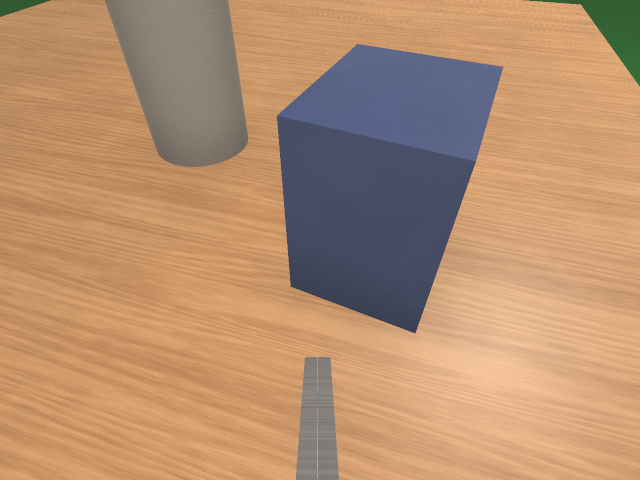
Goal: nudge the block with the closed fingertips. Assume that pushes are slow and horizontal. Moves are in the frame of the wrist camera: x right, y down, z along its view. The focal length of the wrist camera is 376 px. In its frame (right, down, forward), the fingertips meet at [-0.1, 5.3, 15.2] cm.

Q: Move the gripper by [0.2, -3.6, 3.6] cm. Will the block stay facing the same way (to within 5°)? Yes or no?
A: No

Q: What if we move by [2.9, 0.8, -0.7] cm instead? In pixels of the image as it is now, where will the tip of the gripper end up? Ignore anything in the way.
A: [391, 396]
